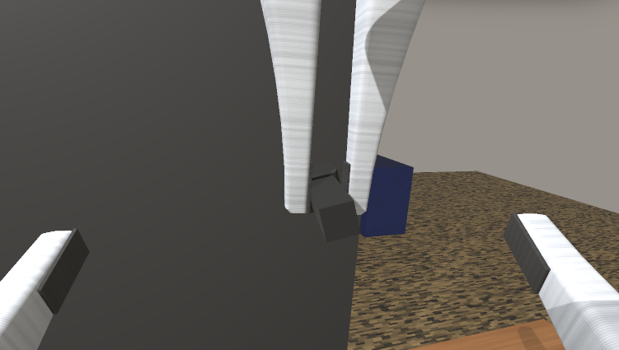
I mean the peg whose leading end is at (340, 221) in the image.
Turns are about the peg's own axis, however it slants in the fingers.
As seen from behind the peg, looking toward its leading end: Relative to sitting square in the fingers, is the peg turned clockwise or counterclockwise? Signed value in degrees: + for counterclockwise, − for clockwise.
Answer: -16.7
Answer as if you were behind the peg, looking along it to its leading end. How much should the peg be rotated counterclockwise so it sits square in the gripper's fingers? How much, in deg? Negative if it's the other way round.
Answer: 16.7
